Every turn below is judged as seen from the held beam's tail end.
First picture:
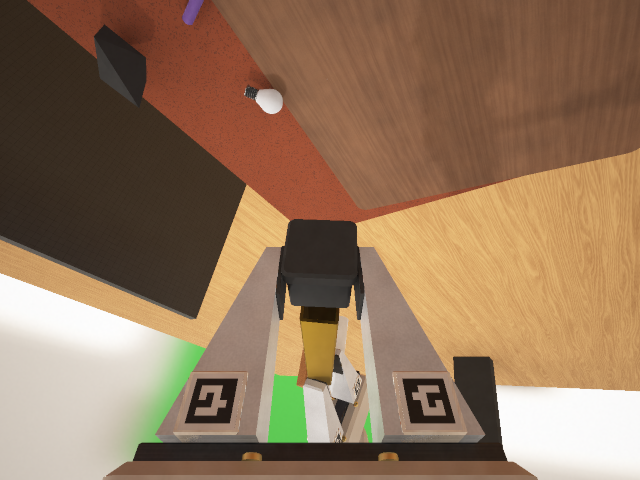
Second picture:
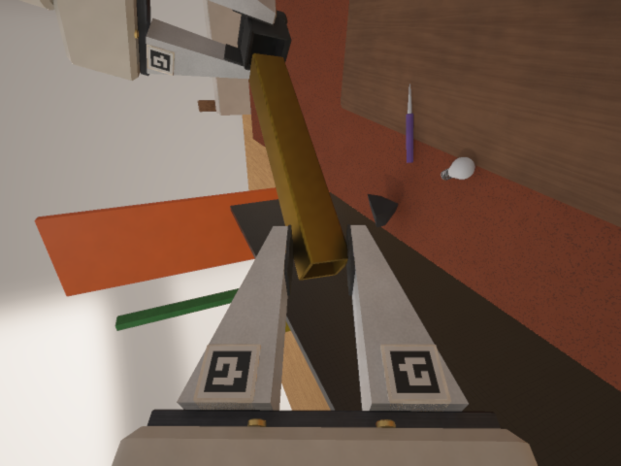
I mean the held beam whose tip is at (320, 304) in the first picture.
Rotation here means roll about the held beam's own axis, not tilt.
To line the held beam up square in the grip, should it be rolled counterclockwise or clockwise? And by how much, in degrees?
19° counterclockwise
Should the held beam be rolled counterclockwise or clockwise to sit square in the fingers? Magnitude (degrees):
19° counterclockwise
